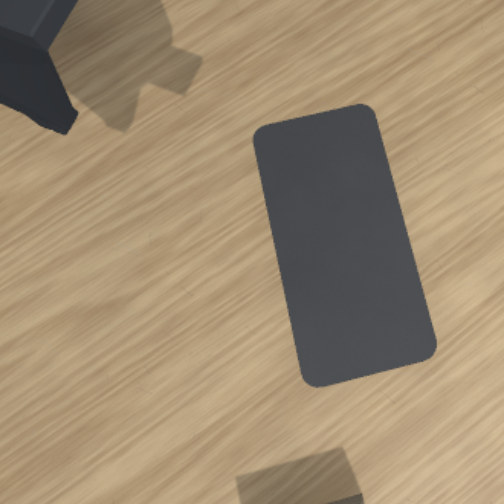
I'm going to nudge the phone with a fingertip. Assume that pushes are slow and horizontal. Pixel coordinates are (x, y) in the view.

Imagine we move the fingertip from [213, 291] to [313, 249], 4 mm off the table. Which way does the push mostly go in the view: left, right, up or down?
right

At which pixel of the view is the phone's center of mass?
[341, 238]

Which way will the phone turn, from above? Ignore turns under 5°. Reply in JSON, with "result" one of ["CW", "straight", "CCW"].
{"result": "straight"}
